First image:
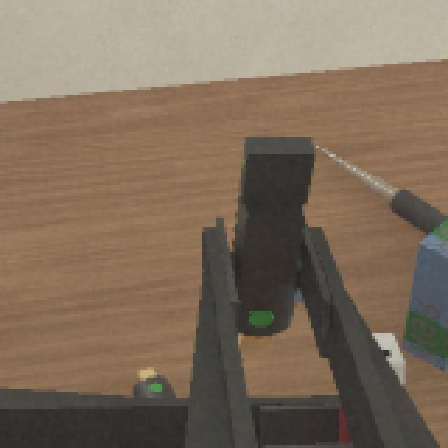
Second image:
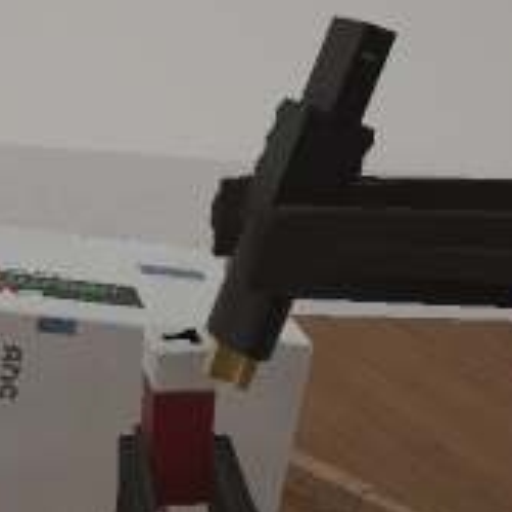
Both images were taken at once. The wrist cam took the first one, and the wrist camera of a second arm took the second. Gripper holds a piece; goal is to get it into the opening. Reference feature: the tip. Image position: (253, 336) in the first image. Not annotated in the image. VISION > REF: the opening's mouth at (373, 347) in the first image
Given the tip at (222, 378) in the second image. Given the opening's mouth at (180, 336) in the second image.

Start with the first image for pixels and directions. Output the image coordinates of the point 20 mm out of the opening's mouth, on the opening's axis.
(379, 239)

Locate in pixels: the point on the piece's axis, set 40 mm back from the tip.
(278, 157)

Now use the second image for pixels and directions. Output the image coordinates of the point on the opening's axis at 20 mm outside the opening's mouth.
(187, 192)

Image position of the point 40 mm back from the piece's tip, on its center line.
(356, 45)

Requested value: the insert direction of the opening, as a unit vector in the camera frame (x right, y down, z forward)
[0.01, 0.94, 0.34]

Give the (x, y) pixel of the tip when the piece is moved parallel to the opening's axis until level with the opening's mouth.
(221, 401)

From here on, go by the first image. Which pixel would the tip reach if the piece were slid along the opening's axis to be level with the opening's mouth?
(253, 351)

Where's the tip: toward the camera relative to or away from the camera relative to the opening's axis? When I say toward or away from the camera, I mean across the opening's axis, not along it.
Toward

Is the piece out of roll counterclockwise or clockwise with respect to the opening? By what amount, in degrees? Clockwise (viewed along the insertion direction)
Counterclockwise, 1 deg

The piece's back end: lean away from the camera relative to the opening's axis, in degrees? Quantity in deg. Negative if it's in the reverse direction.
-18

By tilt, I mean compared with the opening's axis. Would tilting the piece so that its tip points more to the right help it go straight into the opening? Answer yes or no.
yes

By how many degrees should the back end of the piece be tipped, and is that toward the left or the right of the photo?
6°, toward the left.

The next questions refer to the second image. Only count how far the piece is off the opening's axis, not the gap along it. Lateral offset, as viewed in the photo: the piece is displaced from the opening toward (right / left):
Right

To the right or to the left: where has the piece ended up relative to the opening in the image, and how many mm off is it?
To the right, 5.5 mm

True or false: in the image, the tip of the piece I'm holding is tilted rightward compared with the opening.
False

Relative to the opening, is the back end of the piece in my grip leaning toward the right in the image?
Yes
